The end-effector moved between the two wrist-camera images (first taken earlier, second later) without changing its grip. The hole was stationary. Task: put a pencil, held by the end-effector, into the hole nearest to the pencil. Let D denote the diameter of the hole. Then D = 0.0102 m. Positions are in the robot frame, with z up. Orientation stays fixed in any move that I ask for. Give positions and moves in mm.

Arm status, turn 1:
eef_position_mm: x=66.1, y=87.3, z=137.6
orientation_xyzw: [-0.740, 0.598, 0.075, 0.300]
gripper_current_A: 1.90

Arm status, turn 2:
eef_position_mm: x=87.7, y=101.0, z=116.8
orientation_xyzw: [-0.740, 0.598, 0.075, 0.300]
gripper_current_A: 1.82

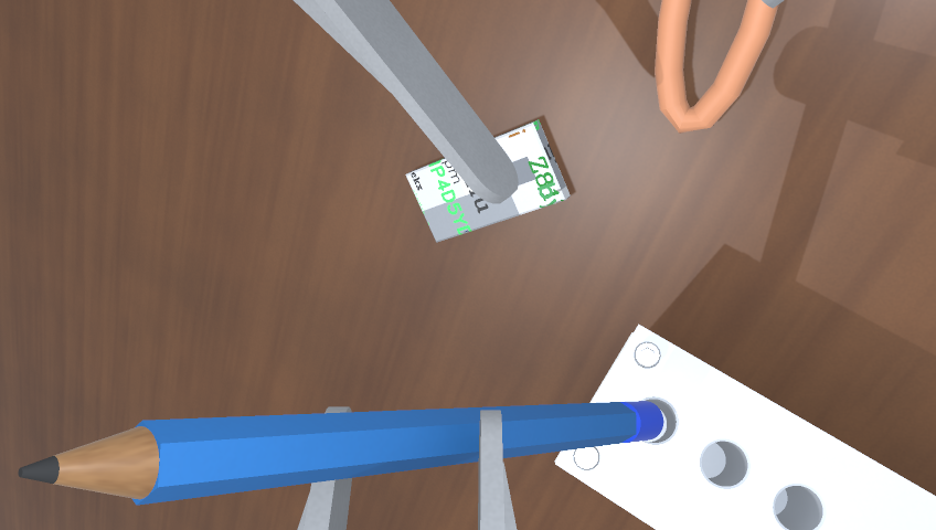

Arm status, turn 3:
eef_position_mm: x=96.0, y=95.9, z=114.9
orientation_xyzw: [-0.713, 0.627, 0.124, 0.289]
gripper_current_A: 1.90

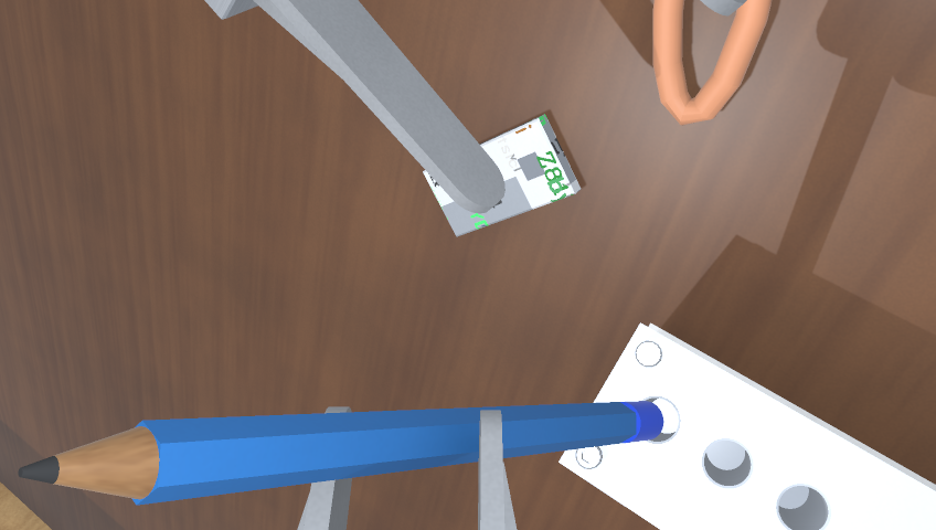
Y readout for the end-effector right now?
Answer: 95.9
